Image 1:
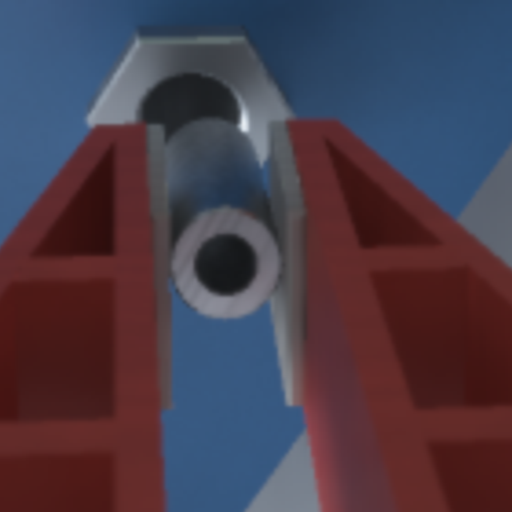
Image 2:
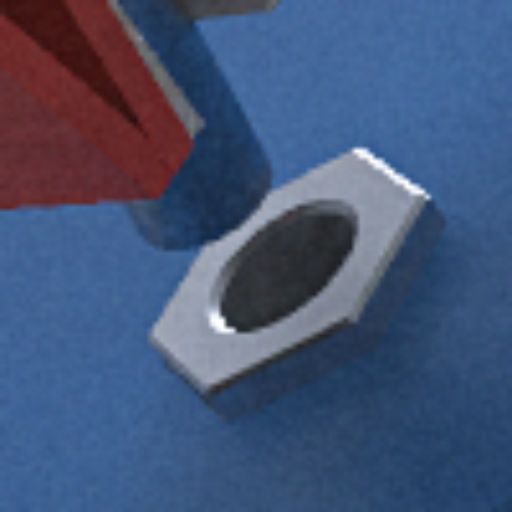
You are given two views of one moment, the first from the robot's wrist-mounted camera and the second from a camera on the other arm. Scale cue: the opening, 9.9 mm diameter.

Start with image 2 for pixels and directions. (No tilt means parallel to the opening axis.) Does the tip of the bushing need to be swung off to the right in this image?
Yes.
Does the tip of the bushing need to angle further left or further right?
Further right
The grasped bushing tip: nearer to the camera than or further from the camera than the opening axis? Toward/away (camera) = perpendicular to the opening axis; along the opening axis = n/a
nearer
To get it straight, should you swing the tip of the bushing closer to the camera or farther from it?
closer
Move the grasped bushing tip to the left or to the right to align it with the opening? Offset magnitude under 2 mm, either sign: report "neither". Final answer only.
neither
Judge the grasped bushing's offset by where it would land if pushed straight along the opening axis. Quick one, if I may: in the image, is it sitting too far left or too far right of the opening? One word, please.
left
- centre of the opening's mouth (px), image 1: [191, 121]
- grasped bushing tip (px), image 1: [209, 166]
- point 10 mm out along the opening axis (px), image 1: [196, 182]
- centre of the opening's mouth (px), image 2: [282, 265]
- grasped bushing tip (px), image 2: [203, 195]
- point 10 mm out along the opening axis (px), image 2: [189, 148]
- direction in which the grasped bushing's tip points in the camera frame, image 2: [0.40, 0.79, 0.46]
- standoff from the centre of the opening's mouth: 7 mm
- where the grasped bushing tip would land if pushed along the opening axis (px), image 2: [272, 281]
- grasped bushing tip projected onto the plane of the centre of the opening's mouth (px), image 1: [204, 121]
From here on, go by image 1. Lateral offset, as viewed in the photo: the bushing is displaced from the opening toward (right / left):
Right
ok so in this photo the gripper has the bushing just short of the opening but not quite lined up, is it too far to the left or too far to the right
too far to the right
